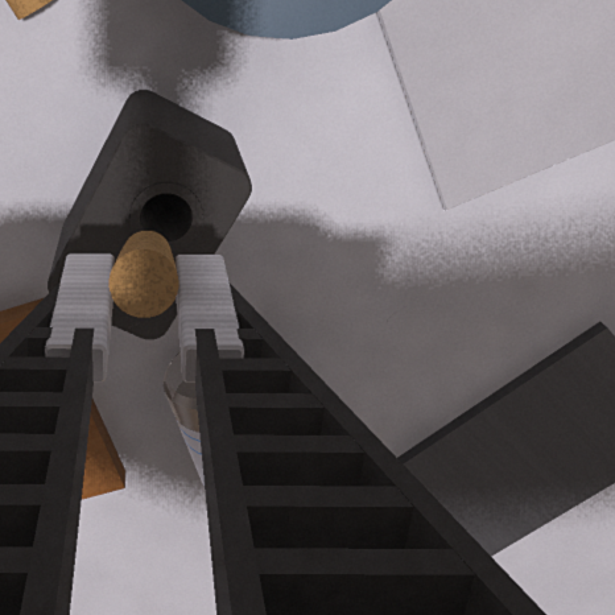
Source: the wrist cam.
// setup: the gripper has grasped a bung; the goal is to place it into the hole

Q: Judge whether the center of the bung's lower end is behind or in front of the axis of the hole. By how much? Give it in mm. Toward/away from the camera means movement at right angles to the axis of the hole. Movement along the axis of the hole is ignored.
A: Behind, 5 mm
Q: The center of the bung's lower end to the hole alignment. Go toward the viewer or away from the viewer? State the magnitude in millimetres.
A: Toward, 5 mm
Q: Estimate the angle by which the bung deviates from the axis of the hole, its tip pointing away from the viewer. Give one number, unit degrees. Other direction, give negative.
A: 16
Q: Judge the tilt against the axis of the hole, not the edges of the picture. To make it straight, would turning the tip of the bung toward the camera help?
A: Yes
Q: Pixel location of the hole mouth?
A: (166, 217)
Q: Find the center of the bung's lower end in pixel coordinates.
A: (146, 254)
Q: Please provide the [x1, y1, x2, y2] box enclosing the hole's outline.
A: [140, 193, 192, 241]
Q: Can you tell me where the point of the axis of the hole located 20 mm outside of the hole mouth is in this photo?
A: (168, 254)
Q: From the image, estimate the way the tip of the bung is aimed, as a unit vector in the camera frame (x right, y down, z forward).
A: [0.02, -0.15, 0.99]
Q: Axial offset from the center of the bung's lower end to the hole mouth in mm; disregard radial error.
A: 10 mm
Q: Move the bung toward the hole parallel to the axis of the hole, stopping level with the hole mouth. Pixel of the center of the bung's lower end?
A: (146, 237)
